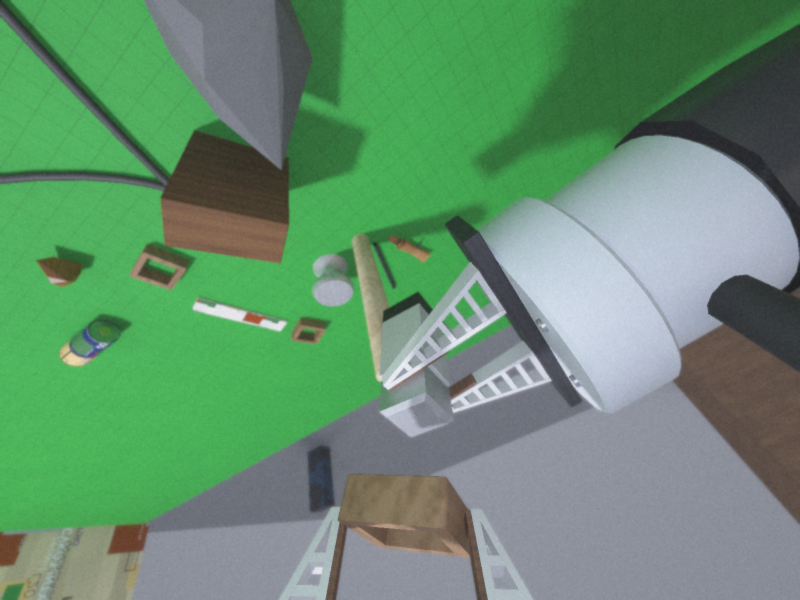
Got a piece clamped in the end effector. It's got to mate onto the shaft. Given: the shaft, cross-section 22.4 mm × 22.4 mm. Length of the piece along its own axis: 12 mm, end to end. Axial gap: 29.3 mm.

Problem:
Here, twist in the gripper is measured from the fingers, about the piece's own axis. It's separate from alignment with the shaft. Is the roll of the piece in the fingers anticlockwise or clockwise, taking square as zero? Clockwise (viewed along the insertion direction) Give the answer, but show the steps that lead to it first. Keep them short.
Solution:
Across its leading end, its midline runs from [367, 491] to [460, 495]
Square in the fingers, that would run from [363, 485] to [461, 501]
So it's rolled about 19° anticlockwise
=> anticlockwise
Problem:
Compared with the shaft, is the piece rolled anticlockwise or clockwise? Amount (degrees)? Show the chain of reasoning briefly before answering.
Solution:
Across its leading end, its midline runs from [367, 491] to [460, 495]
Matched to the shaft, that would run from [373, 495] to [455, 491]
So it's rolled about 15° clockwise
=> 15° clockwise
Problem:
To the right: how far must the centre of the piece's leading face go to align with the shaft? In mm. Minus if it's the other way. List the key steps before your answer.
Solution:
Leading end at [411, 493], shaft at [417, 420]
Gap along the axis ≈ 29.3 mm
Pushed straight on, it lands at [409, 413]
Its miss has a component of 8.1 px to the left
Scale that way ≈ 2.47 px/mm
Offset = 8.1 / 2.47 = 3.3 mm
=> 3.3
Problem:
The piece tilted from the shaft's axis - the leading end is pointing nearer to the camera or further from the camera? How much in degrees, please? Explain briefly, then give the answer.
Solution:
If it were straight, the piece would be seen about 68° from end-on
It's seen about 75° from end-on
Its tail end leans 75 - 68 = 7° further from the camera, so its leading end points nearer to the camera
=> 7° nearer
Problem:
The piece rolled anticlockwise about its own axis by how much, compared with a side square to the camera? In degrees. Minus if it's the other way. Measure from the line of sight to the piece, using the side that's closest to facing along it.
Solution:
21
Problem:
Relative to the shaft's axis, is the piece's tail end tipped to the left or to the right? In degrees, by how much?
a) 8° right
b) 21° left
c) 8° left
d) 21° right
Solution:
c
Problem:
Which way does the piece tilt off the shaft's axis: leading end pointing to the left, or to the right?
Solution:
right
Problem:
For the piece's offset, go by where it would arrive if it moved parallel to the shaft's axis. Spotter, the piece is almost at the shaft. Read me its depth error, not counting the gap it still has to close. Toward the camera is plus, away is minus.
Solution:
+5.1 mm
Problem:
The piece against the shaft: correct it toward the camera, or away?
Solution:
away
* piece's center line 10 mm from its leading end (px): [407, 531]
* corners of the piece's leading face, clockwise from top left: [346, 473], [446, 476], [470, 512], [384, 506]
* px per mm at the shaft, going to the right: 2.4
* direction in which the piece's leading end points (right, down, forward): [0.15, -0.67, 0.73]
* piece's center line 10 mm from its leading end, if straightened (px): [412, 530]
